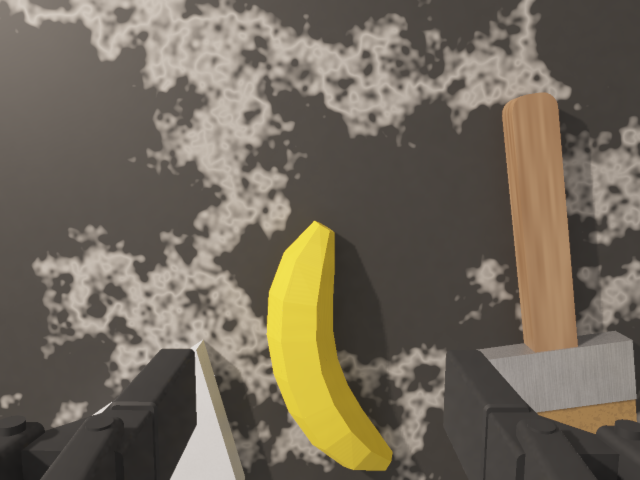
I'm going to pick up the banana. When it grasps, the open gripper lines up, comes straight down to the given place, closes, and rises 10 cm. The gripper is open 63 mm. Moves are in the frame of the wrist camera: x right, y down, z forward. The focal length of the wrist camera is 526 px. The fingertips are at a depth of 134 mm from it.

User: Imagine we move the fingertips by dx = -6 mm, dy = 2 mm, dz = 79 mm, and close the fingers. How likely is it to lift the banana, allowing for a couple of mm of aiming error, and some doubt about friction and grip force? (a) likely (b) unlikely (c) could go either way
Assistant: c

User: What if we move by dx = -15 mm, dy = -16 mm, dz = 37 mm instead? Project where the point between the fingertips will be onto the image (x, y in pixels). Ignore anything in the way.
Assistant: [274, 306]

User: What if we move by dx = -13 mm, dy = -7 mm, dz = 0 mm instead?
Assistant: [271, 361]
